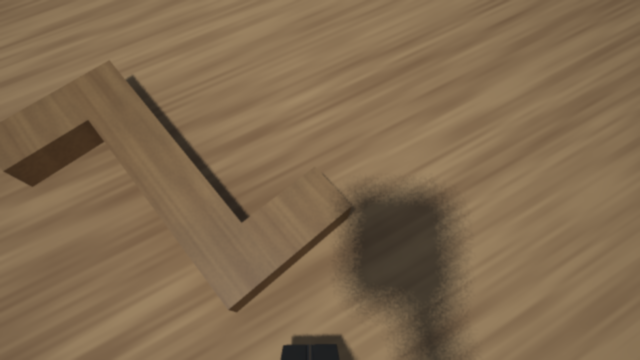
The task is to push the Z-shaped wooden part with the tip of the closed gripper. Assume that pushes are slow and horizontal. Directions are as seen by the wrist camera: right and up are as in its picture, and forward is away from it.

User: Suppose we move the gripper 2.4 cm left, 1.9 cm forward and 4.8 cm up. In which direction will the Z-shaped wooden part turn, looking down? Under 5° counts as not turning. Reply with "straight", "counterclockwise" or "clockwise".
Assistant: counterclockwise

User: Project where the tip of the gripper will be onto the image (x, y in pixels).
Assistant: (245, 204)

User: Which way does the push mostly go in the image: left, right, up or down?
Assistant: up

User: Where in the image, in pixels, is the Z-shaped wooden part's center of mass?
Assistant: (168, 177)
